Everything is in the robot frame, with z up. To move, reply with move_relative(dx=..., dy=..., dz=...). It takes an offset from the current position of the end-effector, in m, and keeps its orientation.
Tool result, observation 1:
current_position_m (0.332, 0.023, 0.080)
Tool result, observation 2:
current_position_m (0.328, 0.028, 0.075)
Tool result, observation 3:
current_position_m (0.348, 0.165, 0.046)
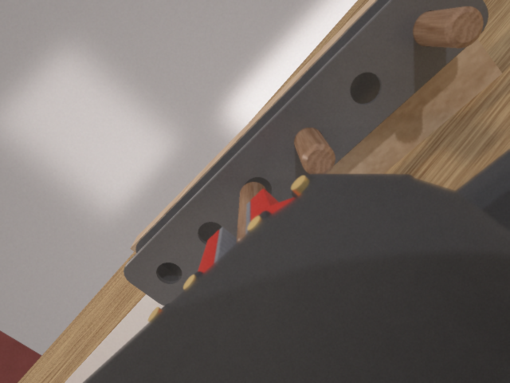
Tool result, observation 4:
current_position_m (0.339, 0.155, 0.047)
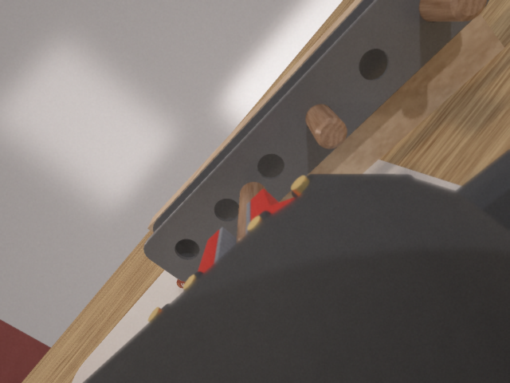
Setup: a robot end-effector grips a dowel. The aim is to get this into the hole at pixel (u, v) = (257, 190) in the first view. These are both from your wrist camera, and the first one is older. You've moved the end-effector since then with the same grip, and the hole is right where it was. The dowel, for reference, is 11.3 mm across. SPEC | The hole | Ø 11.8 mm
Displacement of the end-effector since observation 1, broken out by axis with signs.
(0.007, 0.132, -0.033)
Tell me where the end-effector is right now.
(0.339, 0.155, 0.047)
